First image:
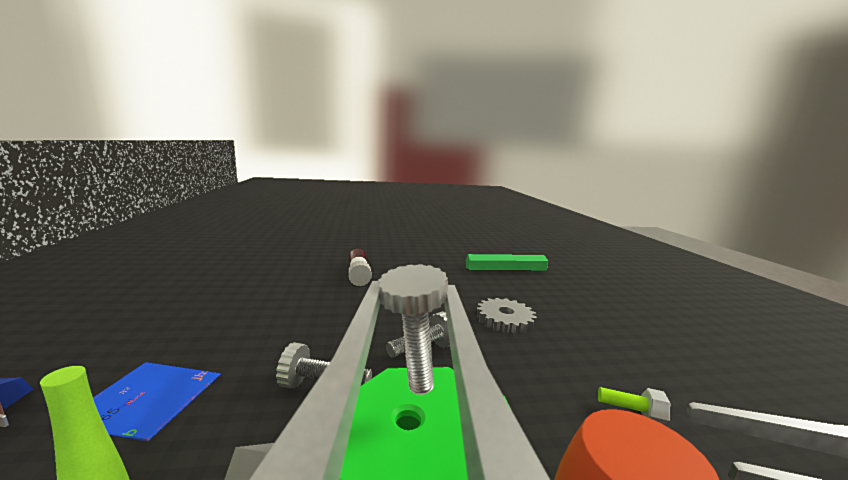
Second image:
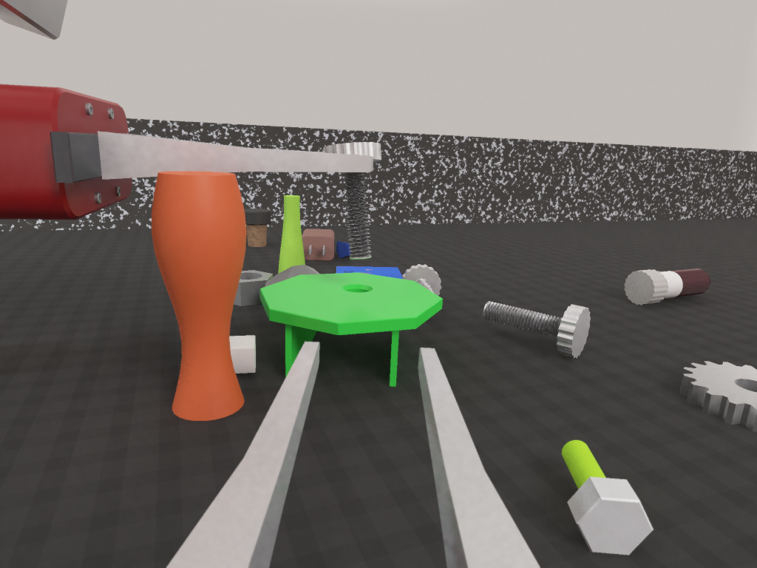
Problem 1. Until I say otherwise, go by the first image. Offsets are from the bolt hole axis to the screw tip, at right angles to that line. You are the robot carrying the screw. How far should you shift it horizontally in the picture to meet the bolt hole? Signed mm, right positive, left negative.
-5 mm
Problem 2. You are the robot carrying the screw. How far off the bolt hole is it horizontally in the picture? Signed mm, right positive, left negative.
+5 mm
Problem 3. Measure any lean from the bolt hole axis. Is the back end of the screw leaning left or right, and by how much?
Left, 7°
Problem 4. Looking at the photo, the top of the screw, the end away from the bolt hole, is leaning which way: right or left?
left
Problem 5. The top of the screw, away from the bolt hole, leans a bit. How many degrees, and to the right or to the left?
7° to the left
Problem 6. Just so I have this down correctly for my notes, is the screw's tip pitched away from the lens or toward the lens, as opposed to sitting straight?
Away
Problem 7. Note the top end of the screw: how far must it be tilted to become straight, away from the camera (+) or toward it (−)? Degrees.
5°
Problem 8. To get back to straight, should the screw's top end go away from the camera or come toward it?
Away
